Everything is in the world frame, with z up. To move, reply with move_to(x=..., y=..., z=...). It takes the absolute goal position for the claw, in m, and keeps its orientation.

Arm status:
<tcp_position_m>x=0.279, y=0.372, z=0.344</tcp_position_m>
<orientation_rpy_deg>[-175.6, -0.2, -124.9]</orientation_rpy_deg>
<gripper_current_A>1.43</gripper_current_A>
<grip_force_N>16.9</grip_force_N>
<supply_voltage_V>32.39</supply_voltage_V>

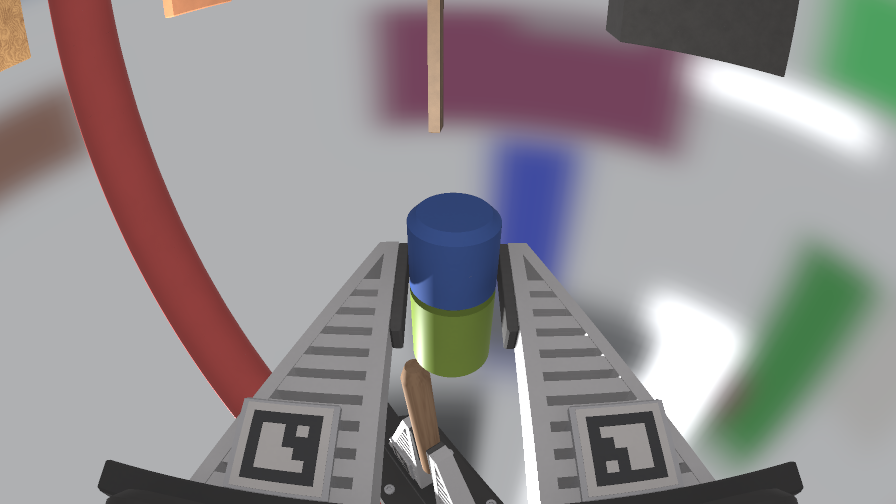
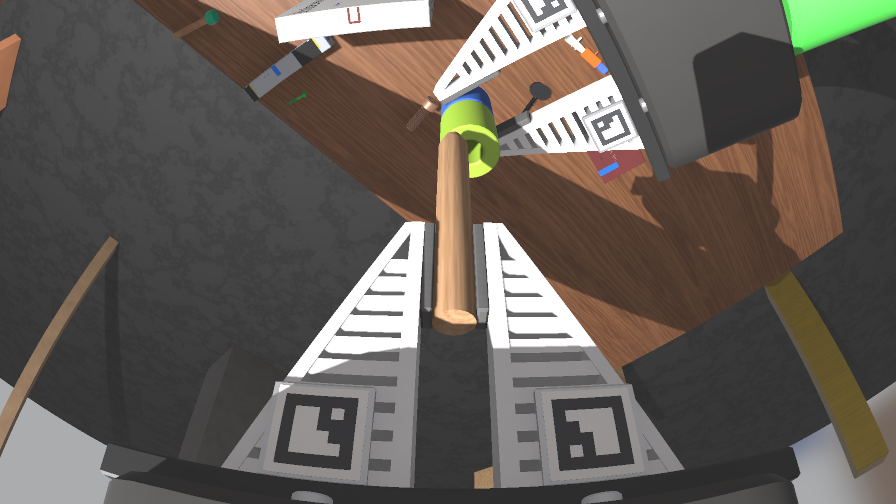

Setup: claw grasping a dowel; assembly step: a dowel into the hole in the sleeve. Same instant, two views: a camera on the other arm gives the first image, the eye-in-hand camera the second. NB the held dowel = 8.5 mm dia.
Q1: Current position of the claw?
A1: x=0.279, y=0.372, z=0.344
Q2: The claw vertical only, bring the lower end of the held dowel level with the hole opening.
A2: move_to(x=0.279, y=0.372, z=0.337)
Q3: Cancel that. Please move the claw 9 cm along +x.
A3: move_to(x=0.369, y=0.372, z=0.344)
